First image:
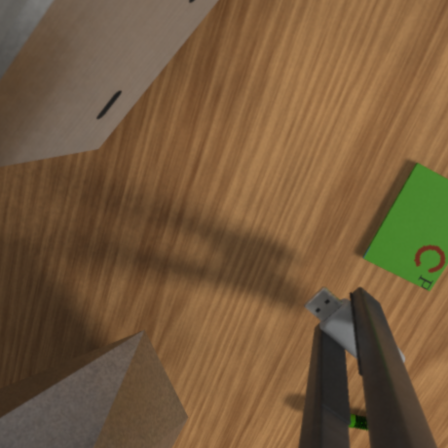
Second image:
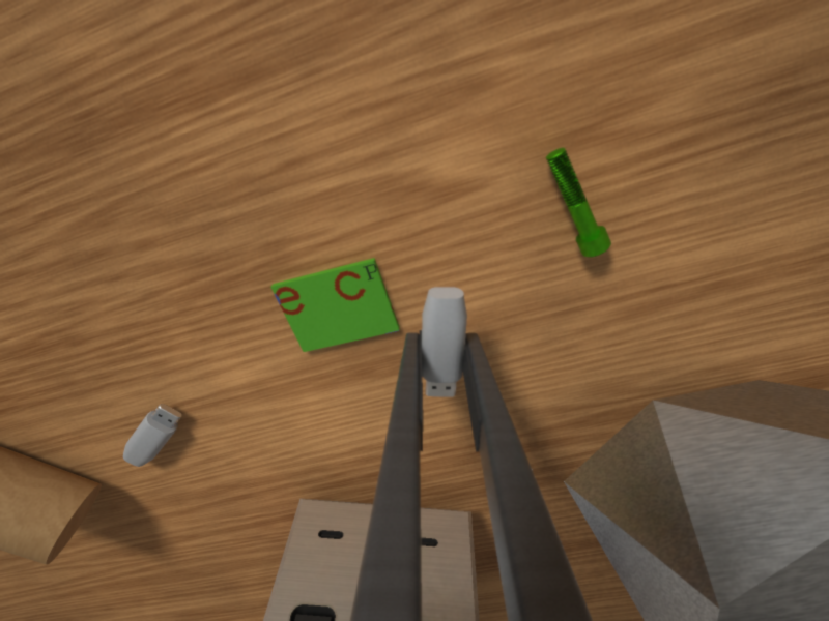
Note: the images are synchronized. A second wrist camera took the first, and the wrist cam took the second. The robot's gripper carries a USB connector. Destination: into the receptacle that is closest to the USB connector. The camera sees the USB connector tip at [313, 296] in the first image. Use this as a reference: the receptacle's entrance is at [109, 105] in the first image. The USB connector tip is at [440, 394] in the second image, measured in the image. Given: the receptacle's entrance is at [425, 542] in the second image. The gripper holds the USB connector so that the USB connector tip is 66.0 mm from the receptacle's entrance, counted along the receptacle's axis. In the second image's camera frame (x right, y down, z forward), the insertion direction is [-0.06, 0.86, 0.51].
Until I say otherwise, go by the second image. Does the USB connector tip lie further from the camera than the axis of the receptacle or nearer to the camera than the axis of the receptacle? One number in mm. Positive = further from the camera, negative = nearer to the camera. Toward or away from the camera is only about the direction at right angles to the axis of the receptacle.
1
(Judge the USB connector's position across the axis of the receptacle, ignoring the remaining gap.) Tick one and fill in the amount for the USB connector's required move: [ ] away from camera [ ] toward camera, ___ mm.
Toward camera, 1 mm
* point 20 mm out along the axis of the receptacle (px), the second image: [430, 505]
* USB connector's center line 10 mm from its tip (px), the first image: [340, 319]
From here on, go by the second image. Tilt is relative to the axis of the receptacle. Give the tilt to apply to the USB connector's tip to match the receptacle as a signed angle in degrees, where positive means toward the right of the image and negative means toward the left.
-3°
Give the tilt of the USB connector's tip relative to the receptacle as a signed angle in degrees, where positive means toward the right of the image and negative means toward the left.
+3°
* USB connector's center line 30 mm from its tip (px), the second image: [445, 298]
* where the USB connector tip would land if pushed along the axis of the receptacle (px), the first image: [113, 102]
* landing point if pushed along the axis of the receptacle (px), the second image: [423, 539]
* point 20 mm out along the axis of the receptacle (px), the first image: [177, 171]
